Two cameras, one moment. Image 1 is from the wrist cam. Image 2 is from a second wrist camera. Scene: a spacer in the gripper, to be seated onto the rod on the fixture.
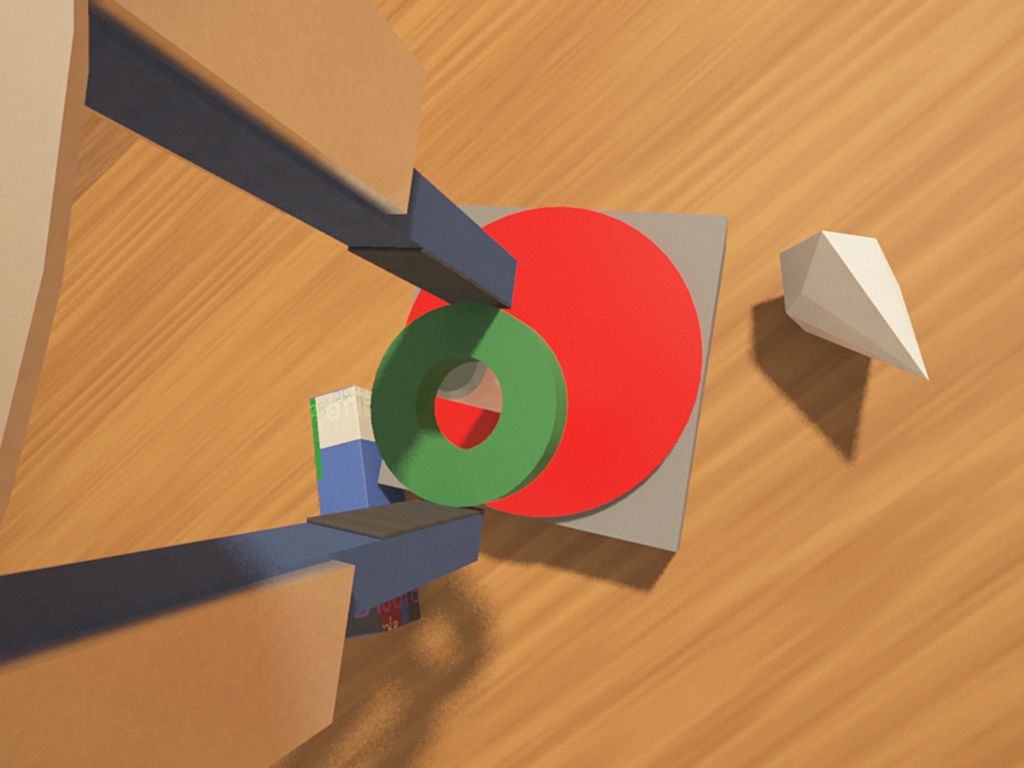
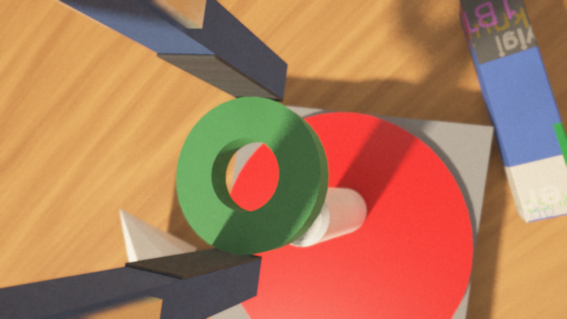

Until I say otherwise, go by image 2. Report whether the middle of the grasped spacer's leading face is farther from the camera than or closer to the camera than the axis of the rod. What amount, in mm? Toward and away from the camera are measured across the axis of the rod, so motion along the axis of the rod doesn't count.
10 mm farther

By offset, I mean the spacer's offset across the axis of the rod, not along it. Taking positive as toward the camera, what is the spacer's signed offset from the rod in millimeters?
-10 mm

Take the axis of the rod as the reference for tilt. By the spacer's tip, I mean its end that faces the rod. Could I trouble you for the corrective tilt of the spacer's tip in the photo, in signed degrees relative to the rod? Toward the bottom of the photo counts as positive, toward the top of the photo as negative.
-2°

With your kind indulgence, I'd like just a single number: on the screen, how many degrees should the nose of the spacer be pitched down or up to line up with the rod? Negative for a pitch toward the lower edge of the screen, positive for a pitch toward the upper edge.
+2°
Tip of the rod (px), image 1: (450, 362)
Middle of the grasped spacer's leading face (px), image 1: (474, 405)
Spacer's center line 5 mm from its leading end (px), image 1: (465, 404)
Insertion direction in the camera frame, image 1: [0.32, 0.13, 0.94]
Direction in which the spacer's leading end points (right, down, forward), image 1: [0.34, 0.10, 0.93]
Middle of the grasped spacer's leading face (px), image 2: (257, 176)
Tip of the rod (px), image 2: (298, 216)
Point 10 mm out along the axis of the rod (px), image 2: (286, 217)
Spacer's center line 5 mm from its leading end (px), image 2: (250, 175)
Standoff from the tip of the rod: 8 mm
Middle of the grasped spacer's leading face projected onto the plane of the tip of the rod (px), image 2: (267, 177)
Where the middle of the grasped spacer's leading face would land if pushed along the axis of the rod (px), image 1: (486, 408)
